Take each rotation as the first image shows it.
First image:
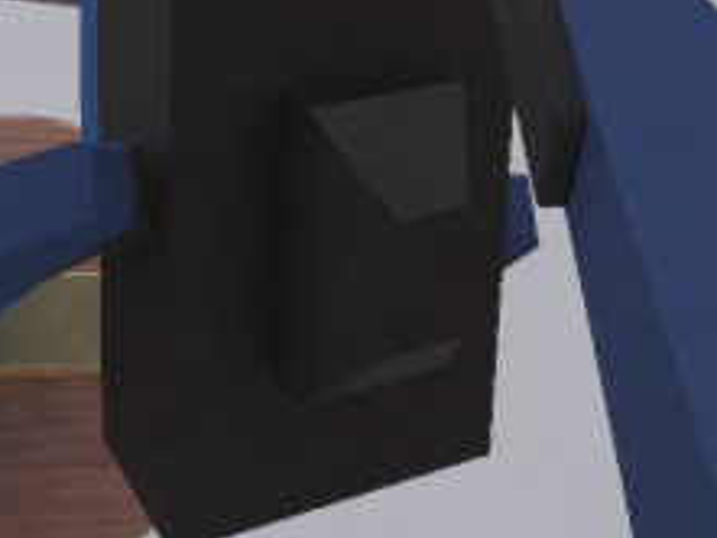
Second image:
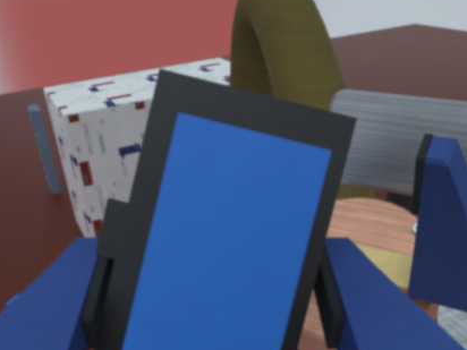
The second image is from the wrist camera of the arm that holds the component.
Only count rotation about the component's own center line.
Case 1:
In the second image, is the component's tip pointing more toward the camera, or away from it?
away
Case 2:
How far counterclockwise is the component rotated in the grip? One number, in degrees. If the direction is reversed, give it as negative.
+14
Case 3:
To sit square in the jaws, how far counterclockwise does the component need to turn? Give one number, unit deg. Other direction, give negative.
-14
